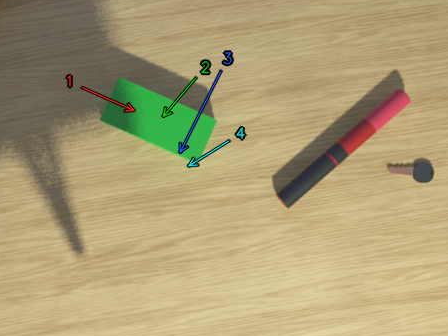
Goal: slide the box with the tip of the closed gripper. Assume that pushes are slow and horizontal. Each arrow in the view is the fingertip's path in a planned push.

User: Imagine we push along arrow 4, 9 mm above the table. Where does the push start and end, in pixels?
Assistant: From (229, 140) to (188, 165)

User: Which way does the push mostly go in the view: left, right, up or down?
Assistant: left

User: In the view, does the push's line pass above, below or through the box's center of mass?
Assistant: Below it

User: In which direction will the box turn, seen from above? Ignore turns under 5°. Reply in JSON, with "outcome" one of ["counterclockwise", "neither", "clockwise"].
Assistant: {"outcome": "clockwise"}
